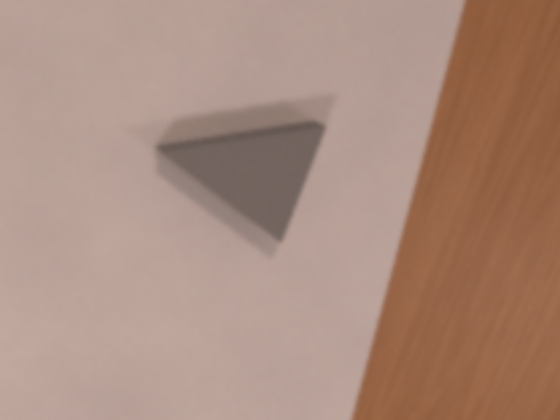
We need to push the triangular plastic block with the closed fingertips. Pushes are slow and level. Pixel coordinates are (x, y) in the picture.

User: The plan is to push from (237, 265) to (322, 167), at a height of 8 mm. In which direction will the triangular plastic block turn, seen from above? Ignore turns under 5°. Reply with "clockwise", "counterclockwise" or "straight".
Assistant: counterclockwise
